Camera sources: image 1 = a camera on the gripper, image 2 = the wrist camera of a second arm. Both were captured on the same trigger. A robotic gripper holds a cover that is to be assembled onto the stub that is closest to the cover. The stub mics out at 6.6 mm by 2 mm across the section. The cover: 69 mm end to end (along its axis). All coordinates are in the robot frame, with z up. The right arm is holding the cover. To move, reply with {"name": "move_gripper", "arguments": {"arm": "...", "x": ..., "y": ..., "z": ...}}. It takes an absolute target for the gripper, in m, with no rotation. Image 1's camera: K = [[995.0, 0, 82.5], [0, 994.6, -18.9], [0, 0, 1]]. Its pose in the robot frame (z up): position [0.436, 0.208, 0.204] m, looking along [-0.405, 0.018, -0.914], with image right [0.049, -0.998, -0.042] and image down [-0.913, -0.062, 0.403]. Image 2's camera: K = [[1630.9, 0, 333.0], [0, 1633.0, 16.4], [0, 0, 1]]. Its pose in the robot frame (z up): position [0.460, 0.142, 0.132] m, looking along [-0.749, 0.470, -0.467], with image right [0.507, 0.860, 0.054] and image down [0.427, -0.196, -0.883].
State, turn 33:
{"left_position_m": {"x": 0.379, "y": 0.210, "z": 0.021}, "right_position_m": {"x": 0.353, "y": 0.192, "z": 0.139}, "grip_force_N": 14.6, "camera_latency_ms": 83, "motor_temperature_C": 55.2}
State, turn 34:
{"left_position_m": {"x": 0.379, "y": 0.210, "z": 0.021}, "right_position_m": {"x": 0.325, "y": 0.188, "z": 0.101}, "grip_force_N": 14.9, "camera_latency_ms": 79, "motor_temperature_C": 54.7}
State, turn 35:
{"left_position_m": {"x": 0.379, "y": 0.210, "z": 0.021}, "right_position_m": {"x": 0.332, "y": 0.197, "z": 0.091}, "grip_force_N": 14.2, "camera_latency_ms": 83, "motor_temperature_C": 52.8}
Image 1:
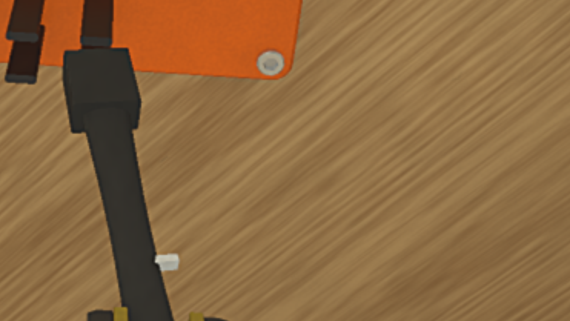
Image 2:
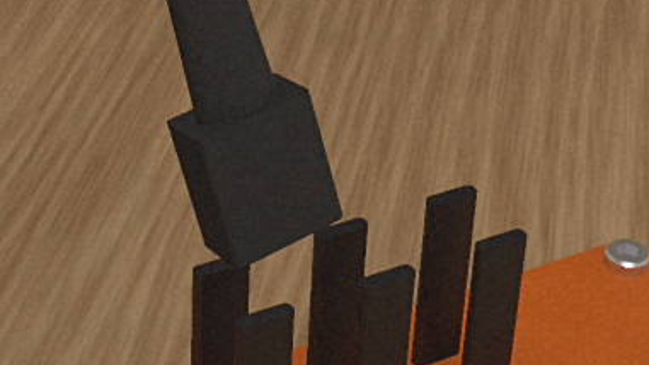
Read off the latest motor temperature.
52.8 C

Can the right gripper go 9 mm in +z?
{"name": "move_gripper", "arguments": {"arm": "right", "x": 0.332, "y": 0.197, "z": 0.100}}
